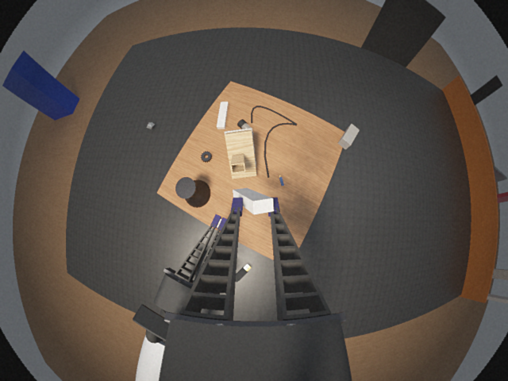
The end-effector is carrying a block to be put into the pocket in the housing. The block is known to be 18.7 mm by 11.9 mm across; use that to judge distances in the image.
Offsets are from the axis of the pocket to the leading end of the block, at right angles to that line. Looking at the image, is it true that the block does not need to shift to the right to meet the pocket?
Yes

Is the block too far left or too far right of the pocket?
right

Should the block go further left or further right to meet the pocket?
left

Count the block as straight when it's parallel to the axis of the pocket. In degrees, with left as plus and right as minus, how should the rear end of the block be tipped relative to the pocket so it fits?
+15°

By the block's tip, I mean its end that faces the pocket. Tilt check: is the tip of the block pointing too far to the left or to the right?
left

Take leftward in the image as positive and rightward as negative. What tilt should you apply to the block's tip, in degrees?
-15°

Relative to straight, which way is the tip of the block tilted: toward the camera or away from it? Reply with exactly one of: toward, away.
away

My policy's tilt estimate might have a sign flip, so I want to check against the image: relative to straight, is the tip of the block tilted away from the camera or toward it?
The tip is tilted away from the camera.
